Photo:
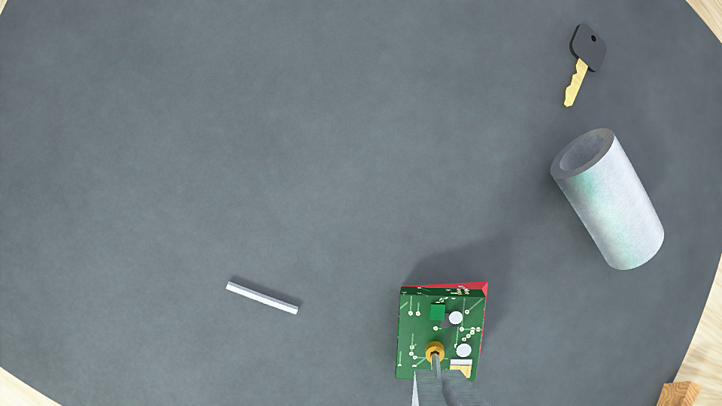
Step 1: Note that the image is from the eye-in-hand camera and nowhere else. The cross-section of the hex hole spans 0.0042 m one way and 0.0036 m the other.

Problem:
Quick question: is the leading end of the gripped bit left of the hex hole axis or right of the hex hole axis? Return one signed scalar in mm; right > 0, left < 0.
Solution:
-0.1
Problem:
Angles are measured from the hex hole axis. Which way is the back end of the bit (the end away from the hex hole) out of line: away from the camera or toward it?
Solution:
Toward it
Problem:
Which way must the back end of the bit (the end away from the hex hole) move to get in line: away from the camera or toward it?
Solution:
Away from the camera
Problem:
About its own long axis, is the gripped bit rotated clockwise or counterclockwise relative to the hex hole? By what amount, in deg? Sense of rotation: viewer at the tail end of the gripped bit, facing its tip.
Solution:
Unclear from this view: probably between 25 deg clockwise and 5 deg counterclockwise. I'd look again from closer, or from another side.
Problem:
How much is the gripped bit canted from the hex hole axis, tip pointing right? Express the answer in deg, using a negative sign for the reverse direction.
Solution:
-1
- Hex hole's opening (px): x=434, y=354
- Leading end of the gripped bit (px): x=434, y=357
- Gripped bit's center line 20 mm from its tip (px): x=436, y=375
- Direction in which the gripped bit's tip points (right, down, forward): [0.15, 0.03, 0.99]
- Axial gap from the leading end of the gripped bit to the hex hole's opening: 3.3 mm
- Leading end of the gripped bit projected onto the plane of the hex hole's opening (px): x=434, y=353
